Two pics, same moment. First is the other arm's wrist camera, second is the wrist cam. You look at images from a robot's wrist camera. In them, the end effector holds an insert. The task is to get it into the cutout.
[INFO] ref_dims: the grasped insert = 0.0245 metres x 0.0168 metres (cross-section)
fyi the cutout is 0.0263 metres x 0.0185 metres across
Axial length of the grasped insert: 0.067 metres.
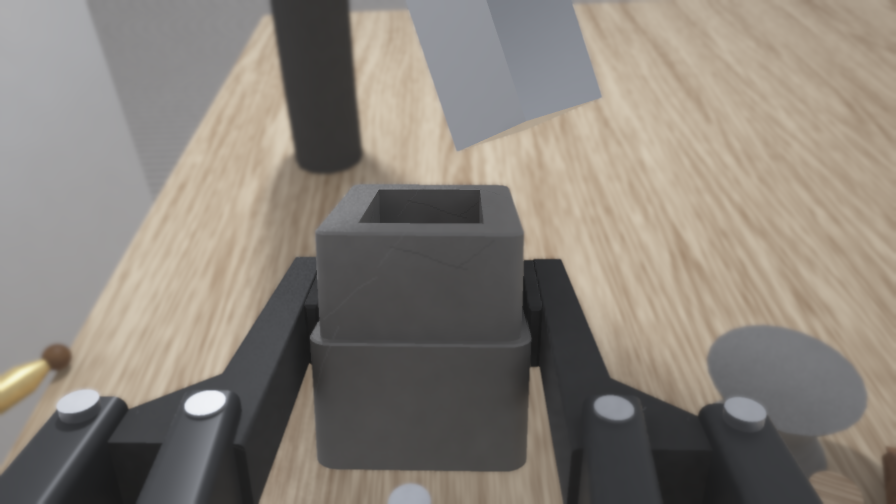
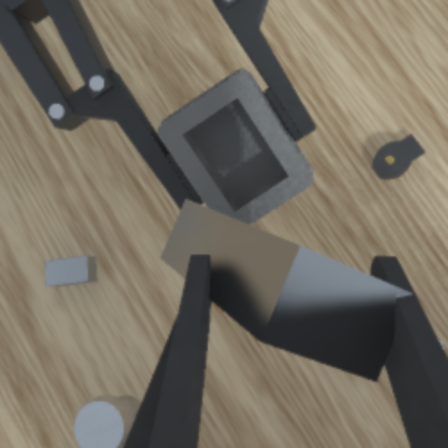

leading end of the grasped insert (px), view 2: [213, 244]
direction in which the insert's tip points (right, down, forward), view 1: [0.32, 0.94, 0.08]

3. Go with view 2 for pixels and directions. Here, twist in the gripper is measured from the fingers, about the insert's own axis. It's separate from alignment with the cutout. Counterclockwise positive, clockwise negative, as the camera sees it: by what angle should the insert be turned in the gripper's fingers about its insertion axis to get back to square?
24°
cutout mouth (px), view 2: [236, 155]

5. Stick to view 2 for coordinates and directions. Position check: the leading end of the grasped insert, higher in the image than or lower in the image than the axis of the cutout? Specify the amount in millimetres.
22.8 mm lower
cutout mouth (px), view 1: [425, 204]
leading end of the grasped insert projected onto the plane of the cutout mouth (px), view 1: [523, 187]
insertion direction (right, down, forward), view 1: [0.00, 0.96, 0.28]

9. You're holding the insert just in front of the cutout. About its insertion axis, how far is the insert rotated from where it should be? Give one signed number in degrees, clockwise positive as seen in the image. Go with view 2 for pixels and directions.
-31°

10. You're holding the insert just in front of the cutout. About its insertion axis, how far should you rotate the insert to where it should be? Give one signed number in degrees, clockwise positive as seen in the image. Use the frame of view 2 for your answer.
+31°
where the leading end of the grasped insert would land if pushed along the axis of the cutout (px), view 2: [215, 235]

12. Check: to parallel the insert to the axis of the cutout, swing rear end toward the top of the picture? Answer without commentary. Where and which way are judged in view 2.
no

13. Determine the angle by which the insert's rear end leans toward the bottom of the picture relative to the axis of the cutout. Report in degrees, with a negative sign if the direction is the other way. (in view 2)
-2
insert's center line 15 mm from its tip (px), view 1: [499, 46]
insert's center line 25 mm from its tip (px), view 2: [248, 264]

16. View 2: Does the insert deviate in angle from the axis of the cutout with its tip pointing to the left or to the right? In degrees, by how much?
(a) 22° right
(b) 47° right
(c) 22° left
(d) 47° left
c
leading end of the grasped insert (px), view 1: [525, 126]
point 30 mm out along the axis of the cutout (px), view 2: [233, 167]

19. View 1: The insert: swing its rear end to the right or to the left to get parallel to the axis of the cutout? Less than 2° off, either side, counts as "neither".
right

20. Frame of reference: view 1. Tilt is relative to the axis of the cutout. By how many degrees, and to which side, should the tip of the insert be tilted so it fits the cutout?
20° to the left

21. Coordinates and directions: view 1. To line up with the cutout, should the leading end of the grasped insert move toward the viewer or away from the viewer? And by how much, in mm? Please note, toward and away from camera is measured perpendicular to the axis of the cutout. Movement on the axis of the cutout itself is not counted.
16.2 mm toward
